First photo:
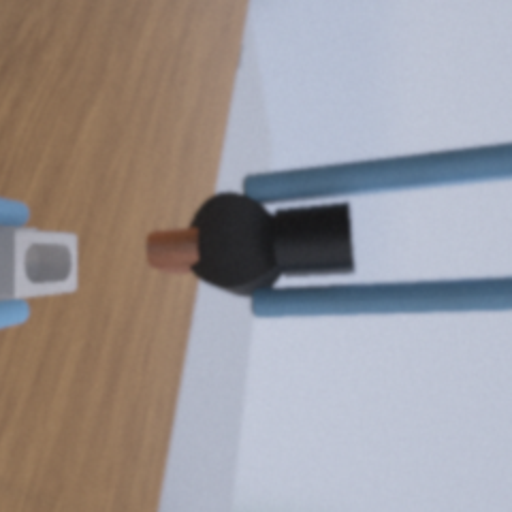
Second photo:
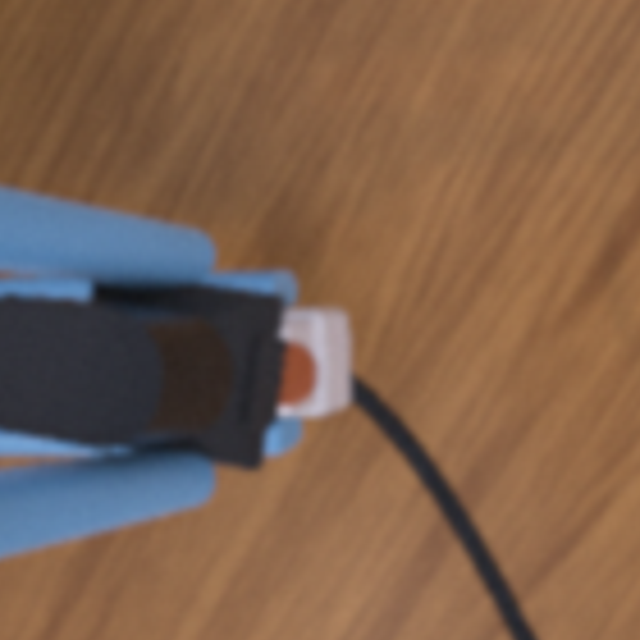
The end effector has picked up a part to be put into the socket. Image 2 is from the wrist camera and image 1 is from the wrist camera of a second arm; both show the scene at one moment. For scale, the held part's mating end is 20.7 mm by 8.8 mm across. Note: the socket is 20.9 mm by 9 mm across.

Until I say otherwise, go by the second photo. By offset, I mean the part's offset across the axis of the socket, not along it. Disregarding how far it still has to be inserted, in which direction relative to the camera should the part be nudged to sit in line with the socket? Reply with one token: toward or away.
away
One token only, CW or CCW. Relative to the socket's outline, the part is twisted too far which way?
CW
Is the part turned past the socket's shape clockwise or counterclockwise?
clockwise
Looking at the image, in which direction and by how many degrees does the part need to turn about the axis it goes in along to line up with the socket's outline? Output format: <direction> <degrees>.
counterclockwise 9
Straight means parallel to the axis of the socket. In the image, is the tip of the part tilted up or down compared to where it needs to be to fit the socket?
down
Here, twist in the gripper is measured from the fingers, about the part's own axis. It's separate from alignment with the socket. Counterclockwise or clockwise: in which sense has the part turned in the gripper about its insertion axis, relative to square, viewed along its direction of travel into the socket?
Clockwise
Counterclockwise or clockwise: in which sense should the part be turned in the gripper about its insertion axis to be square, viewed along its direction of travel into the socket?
Counterclockwise
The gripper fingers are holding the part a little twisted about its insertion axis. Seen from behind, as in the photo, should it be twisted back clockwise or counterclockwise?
Counterclockwise
